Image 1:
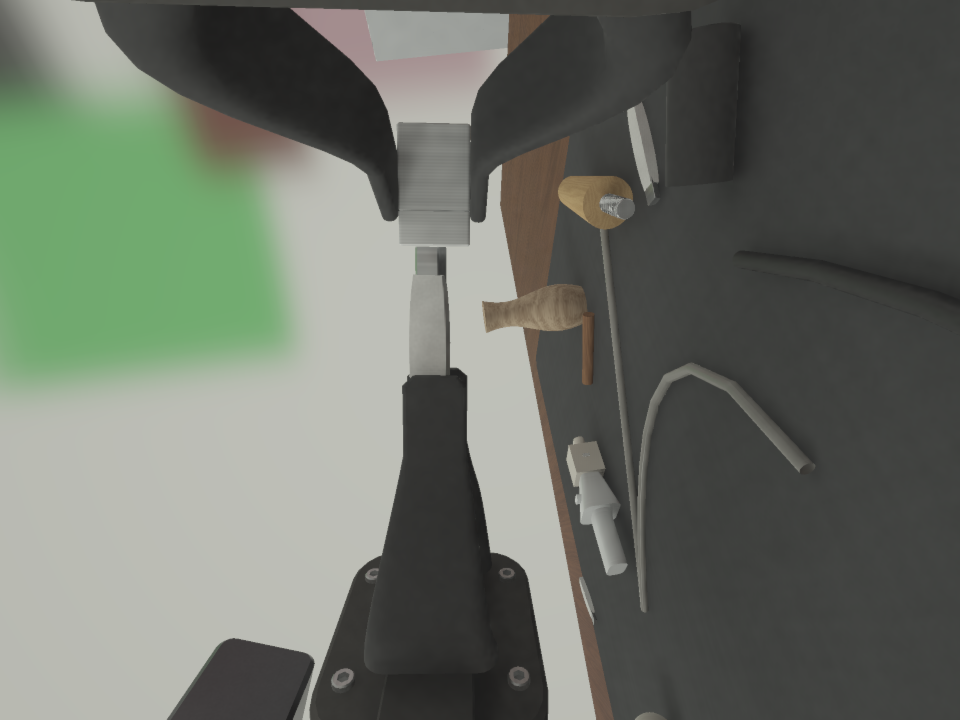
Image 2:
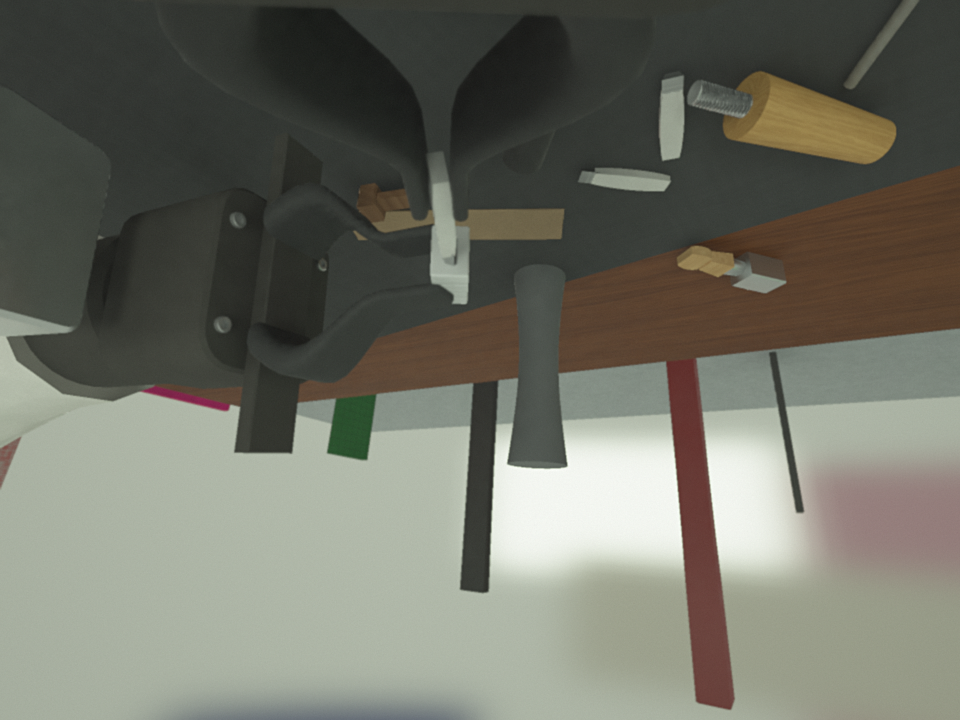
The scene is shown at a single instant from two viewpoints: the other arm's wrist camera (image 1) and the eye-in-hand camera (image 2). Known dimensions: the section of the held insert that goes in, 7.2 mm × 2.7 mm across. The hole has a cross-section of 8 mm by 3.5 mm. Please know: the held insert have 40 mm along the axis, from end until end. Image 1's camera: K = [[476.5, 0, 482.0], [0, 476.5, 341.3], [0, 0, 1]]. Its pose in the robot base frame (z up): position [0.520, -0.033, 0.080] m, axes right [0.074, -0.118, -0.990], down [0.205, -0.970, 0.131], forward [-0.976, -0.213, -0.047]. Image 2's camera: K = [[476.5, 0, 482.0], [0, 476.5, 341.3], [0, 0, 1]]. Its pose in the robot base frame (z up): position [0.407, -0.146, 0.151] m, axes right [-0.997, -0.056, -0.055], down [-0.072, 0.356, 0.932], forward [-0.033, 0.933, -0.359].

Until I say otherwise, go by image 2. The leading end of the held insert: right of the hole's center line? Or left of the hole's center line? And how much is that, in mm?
Left, 0.8 mm
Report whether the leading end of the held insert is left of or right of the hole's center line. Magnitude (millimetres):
Left, 0.8 mm
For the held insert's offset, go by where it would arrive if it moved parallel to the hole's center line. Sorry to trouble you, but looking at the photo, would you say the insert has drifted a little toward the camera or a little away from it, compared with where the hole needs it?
toward
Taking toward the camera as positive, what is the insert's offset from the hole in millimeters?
1.4 mm
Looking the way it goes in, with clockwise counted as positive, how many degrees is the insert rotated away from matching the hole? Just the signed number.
-11.8
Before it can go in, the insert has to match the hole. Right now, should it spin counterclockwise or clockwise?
clockwise
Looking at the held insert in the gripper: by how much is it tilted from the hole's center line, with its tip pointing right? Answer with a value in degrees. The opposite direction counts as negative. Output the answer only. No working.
+1.4
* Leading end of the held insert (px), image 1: (429, 246)
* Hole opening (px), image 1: (436, 246)
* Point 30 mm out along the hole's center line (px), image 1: (436, 378)
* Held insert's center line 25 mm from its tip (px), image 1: (429, 359)
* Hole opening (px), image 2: (450, 250)
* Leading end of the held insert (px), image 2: (447, 254)
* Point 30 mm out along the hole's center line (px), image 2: (447, 190)
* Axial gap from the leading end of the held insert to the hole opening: 0.2 mm
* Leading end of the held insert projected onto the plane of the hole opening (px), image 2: (447, 255)
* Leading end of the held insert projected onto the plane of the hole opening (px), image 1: (429, 245)
